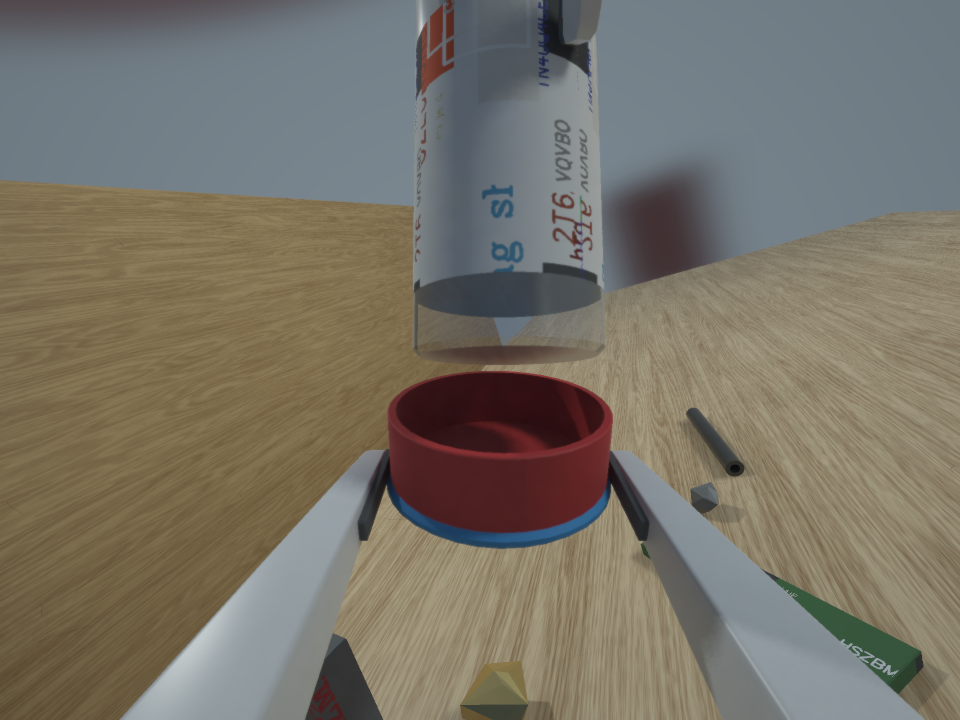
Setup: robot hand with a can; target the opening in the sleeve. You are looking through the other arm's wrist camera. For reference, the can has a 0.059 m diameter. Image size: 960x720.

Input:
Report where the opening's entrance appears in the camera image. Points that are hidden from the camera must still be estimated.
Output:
(499,404)
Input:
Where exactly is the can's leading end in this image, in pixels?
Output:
(508,357)
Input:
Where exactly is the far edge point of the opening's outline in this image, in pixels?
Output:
(500,372)
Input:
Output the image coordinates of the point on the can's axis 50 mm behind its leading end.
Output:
(506,203)
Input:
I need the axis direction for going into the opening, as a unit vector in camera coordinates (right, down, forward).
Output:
[-0.01, 0.96, 0.29]
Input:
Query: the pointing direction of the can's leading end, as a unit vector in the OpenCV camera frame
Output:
[0.00, 1.00, -0.10]
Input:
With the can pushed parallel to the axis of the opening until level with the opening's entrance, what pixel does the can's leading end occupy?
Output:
(506,402)
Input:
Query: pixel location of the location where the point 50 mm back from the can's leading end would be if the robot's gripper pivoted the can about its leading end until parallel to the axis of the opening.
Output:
(512,185)
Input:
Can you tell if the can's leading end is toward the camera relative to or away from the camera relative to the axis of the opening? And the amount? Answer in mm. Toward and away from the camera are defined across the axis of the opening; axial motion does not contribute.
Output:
Away, 1.6 mm
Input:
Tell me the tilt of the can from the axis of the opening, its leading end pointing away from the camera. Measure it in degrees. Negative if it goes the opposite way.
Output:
-22
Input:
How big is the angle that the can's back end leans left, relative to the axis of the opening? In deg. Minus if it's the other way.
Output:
2
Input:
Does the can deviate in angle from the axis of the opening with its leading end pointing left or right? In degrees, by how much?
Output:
Right, 2 degrees
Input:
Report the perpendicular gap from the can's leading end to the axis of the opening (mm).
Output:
2.9 mm
